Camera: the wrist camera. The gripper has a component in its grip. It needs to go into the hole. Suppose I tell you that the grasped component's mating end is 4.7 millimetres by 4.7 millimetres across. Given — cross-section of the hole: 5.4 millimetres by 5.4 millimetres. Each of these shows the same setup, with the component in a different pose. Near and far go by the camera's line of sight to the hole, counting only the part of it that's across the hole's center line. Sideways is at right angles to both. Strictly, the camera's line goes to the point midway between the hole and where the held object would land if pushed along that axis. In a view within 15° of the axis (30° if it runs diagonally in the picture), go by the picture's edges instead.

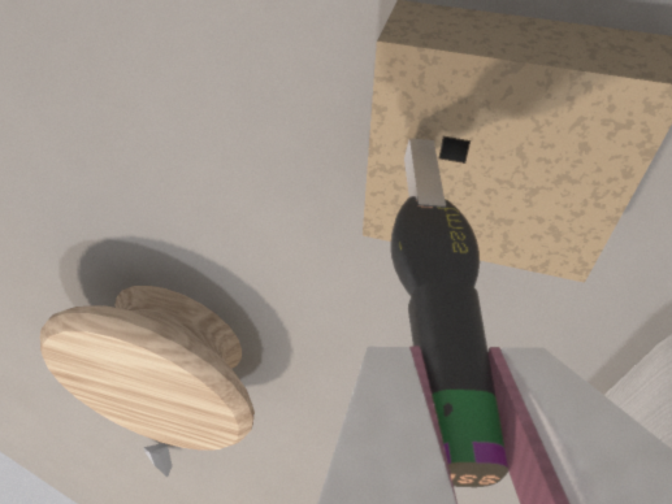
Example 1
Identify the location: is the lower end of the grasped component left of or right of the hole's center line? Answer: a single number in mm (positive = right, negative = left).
-6.7
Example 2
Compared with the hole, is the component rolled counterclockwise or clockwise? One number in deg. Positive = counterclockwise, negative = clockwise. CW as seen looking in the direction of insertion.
-6
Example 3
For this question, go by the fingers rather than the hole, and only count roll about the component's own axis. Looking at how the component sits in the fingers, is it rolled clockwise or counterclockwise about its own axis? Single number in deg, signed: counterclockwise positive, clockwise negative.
-6

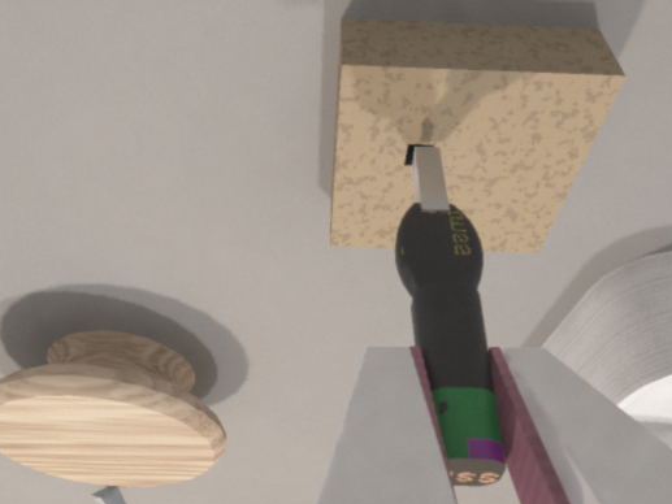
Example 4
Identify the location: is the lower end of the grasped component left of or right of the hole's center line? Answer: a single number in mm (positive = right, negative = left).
1.2
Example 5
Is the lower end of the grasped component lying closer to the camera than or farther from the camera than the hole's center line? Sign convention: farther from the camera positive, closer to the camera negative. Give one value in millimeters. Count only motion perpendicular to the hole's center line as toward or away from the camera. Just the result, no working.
-2.9
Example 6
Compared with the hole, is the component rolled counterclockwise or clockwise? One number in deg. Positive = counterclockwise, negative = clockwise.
2
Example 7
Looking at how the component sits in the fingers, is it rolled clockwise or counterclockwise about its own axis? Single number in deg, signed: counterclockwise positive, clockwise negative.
0

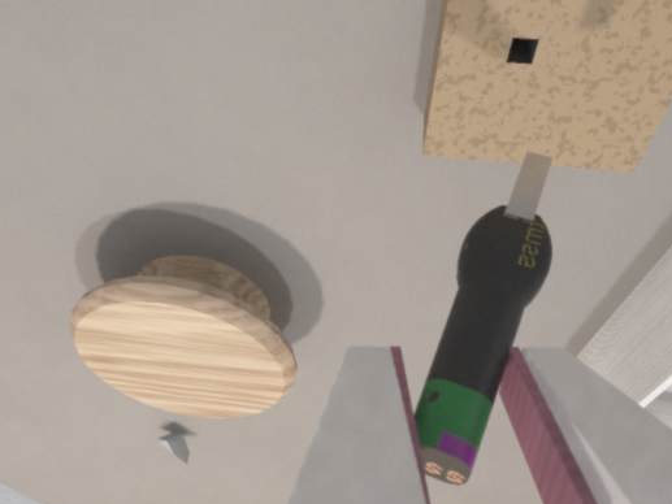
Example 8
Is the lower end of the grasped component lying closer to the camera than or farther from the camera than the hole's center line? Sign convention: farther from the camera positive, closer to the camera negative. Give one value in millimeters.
7.9
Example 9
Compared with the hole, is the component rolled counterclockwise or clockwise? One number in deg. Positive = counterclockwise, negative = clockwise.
0
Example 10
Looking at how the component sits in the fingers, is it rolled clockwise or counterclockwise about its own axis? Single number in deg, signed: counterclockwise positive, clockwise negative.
0

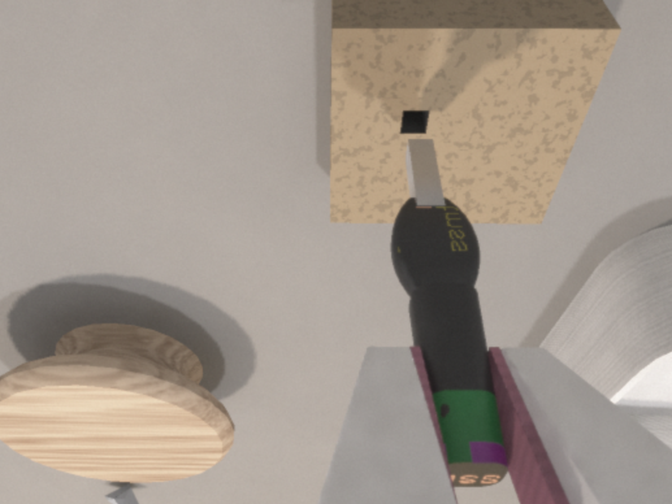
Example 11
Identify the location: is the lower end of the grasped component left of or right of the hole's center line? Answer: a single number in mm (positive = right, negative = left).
0.0
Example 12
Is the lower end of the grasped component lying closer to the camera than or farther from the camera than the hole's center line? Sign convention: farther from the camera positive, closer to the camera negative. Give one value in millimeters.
0.0
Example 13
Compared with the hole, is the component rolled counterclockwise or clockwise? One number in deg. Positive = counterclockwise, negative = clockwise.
0
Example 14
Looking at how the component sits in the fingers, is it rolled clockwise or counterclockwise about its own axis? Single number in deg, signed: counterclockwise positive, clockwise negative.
0
